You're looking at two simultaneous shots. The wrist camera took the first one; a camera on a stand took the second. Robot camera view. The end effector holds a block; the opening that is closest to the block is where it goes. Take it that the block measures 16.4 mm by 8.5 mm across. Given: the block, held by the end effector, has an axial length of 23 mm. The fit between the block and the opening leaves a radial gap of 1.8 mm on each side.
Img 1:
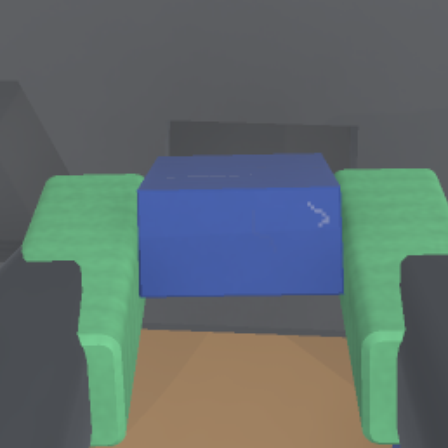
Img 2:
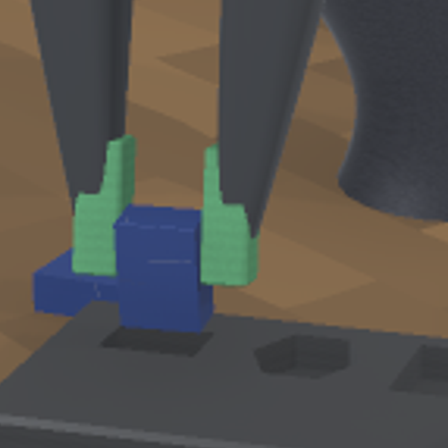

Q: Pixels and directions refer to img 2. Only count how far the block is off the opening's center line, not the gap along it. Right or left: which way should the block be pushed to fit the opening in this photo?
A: It should be pushed to the left.
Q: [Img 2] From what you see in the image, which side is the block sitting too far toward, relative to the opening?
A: The right
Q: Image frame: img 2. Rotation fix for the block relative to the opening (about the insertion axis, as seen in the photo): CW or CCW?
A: CW
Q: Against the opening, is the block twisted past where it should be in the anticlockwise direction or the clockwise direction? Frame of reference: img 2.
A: anticlockwise
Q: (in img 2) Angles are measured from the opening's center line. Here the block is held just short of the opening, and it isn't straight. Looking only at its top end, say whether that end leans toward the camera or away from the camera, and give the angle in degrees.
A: Toward the camera, 6°
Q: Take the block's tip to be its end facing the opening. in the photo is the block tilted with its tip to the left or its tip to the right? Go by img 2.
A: right
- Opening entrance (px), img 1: [260, 180]
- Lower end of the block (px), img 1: [240, 197]
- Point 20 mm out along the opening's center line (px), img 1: [264, 241]
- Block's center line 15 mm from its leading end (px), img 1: [240, 224]
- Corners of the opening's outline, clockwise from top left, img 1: [165, 120], [358, 126], [354, 241], [163, 234]
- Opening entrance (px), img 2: [157, 339]
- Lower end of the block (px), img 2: [167, 319]
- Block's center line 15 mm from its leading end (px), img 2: [163, 252]
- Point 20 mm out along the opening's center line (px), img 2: [155, 244]
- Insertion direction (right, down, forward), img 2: [-0.03, 0.97, 0.22]
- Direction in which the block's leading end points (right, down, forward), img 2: [-0.01, 0.94, 0.34]
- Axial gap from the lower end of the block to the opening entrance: 4 mm
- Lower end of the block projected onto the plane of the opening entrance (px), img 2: [168, 339]
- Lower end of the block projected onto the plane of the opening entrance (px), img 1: [240, 186]
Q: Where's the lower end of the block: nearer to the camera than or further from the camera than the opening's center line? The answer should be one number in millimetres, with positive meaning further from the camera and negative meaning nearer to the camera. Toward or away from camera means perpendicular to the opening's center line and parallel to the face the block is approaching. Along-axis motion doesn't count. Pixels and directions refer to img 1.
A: 1
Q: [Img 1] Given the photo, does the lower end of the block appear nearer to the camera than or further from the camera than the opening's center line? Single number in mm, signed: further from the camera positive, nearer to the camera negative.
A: 1
